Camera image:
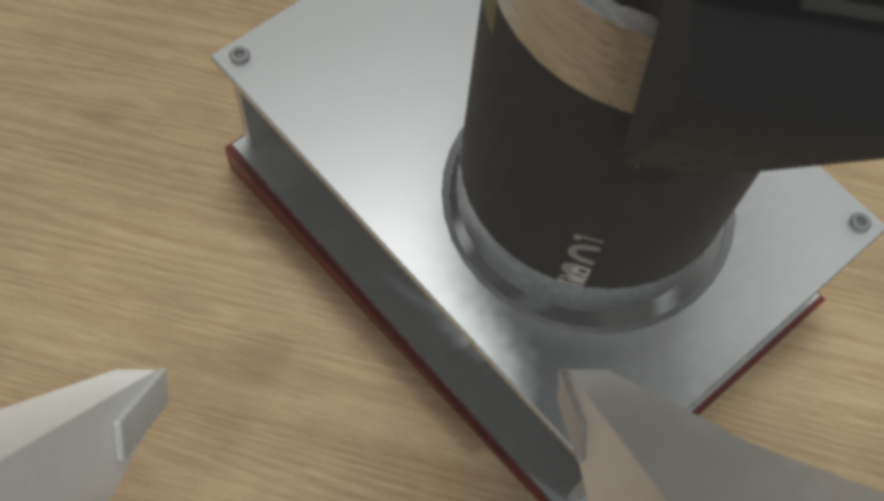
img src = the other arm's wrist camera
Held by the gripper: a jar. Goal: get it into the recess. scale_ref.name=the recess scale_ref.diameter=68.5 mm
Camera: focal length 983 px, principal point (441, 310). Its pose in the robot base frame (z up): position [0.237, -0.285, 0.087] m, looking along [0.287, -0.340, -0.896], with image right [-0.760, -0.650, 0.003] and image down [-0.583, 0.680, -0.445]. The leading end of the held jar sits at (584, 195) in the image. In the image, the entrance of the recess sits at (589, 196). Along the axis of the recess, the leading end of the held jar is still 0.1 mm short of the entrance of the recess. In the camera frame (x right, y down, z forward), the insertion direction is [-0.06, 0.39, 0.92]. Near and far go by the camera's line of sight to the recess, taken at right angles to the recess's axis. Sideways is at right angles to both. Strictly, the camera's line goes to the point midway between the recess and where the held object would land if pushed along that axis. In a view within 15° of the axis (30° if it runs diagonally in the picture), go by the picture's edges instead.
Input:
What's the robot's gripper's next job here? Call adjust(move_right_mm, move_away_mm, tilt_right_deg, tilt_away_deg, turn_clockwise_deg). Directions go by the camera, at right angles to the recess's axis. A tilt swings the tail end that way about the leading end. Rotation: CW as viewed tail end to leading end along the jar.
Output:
adjust(1.0, 0.4, 0, 0, 0)
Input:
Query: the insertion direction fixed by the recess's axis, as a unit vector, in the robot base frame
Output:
[0.08, -0.01, -1.00]
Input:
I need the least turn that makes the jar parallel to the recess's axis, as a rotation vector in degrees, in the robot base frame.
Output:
[0, 0, 0]
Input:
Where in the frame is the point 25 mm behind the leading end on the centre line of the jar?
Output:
(606, 139)
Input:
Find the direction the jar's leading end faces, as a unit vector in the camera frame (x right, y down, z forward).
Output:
[-0.06, 0.39, 0.92]
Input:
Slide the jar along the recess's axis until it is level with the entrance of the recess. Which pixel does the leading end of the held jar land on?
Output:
(584, 195)
